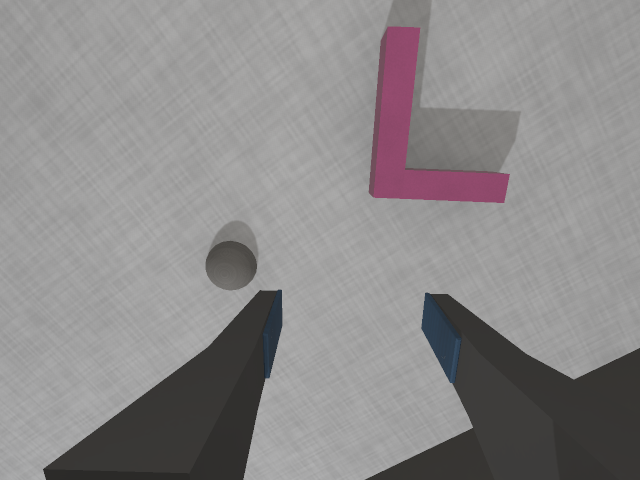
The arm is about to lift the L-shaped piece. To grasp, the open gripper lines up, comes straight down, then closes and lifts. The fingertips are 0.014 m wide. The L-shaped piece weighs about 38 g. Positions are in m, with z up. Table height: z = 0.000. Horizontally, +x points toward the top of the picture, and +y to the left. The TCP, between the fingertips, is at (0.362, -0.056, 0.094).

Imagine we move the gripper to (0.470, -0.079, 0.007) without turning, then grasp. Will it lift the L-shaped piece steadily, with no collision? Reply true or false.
true
